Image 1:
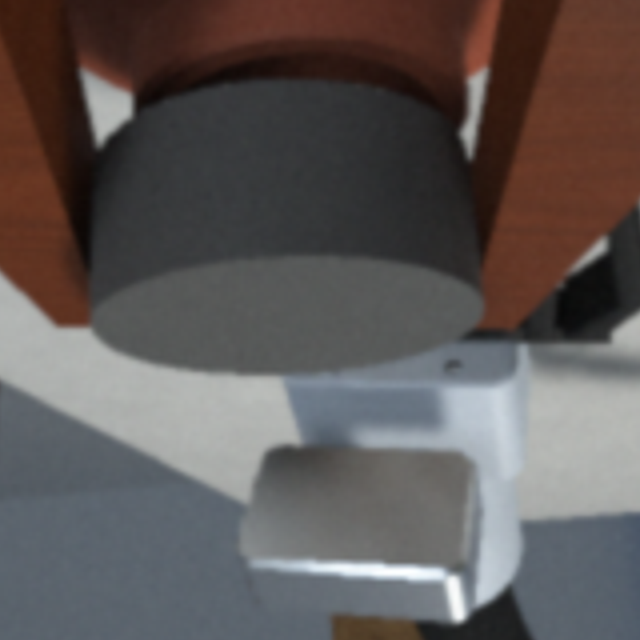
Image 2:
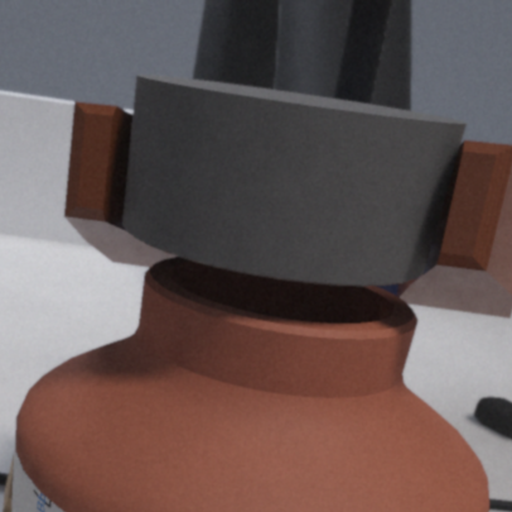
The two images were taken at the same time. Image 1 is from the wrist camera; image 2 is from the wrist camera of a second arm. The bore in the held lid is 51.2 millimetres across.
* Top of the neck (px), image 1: (302, 128)
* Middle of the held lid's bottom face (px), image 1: (282, 172)
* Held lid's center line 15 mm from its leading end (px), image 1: (286, 268)
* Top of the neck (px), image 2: (280, 287)
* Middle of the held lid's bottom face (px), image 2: (271, 242)
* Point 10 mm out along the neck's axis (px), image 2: (291, 231)
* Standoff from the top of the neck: 7.5 mm
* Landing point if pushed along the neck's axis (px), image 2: (263, 283)
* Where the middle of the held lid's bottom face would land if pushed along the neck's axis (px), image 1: (280, 127)
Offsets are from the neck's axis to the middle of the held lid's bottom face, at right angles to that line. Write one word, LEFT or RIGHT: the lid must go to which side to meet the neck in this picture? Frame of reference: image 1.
RIGHT
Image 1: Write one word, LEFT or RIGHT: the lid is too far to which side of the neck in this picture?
LEFT
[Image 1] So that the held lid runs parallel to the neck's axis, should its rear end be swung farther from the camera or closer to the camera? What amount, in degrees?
1.0° closer
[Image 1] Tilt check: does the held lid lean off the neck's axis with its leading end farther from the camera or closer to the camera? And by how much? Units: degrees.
1.0° closer
